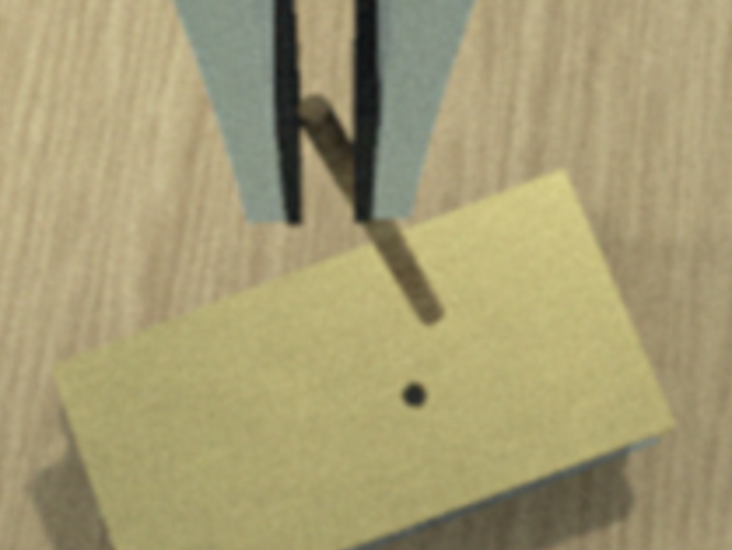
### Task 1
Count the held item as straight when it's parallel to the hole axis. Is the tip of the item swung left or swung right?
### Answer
It's swung right.
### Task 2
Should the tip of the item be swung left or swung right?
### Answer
It should be swung left.
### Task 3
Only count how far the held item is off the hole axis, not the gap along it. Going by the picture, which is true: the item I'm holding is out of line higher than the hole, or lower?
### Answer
higher
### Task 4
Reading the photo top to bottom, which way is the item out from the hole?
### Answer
Toward the top
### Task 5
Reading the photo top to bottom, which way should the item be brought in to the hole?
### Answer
Toward the bottom
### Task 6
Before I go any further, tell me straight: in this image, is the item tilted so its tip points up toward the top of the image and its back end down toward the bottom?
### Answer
No
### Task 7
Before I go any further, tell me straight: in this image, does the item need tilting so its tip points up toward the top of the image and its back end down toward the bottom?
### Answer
Yes
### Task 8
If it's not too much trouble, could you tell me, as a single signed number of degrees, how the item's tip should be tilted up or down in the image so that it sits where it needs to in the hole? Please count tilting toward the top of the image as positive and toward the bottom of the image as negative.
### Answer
+11°
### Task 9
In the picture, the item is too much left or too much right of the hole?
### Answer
Too much left
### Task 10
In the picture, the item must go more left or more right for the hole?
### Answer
More right
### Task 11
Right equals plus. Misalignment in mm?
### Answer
-1.2 mm
